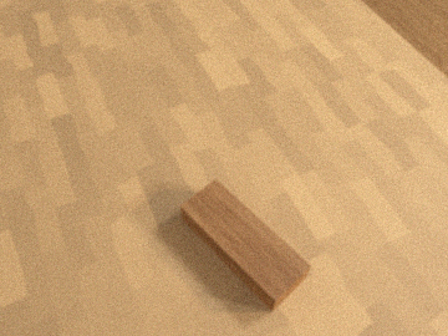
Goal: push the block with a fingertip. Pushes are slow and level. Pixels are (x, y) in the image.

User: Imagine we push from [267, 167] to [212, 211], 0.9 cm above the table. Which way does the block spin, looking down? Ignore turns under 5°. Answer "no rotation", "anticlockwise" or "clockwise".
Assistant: anticlockwise
